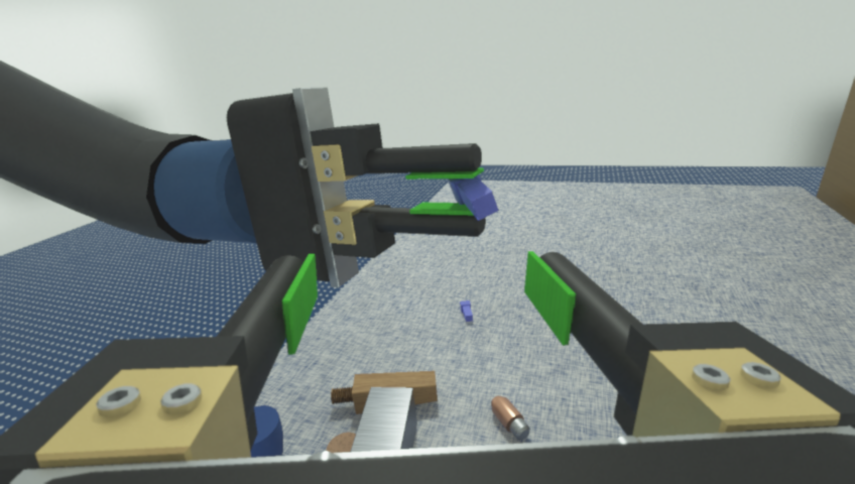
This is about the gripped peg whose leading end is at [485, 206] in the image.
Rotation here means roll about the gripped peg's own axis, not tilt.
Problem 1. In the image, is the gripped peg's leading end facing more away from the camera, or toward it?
toward
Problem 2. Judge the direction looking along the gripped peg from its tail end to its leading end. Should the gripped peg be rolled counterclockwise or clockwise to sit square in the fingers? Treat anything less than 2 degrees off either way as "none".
counterclockwise
